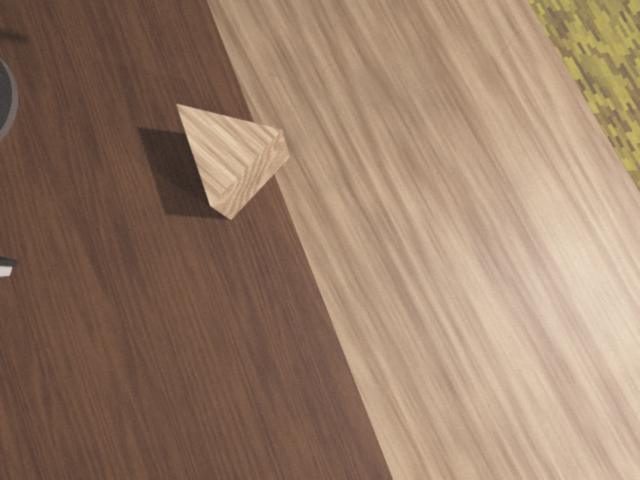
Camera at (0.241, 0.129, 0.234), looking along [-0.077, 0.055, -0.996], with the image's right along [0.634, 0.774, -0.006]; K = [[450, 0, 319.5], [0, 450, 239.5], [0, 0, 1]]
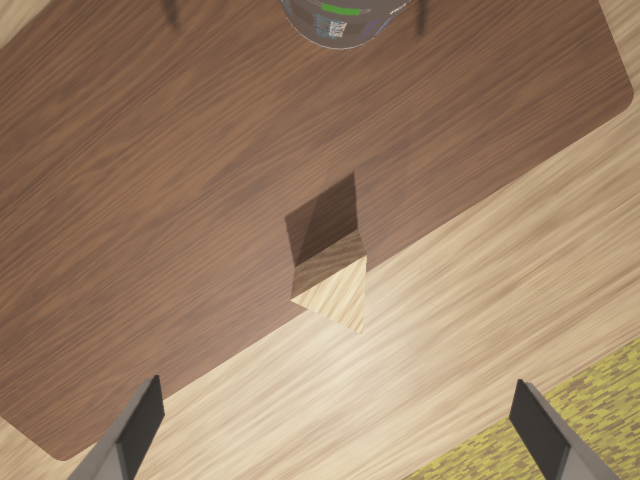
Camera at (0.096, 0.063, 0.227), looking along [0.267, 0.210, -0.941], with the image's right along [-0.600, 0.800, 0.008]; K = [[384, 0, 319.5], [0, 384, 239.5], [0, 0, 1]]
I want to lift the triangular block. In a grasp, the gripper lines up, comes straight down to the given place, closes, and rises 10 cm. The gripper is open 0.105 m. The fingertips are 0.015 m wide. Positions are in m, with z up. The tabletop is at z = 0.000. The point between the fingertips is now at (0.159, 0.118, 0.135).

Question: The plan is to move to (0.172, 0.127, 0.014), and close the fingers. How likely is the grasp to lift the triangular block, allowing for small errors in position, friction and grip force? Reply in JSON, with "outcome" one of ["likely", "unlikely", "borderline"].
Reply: {"outcome": "likely"}

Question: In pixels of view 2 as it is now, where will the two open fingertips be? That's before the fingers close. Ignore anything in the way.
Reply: (239, 273) and (410, 275)

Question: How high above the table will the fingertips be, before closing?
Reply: 0.014 m
